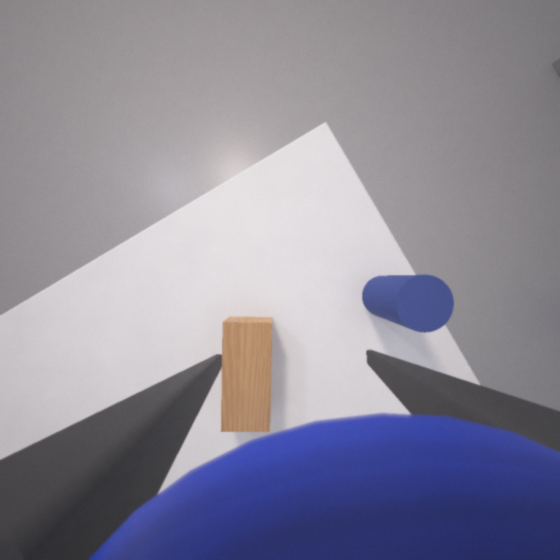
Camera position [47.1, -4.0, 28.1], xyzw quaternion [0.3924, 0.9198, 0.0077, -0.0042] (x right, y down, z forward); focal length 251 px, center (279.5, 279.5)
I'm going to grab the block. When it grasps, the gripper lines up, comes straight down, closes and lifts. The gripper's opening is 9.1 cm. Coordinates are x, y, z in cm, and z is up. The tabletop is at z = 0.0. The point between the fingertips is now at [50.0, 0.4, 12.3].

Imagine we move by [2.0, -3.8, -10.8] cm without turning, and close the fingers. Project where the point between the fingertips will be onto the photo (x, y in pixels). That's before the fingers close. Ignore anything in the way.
[248, 314]

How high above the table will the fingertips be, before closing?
1.5 cm

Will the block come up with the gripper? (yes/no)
no
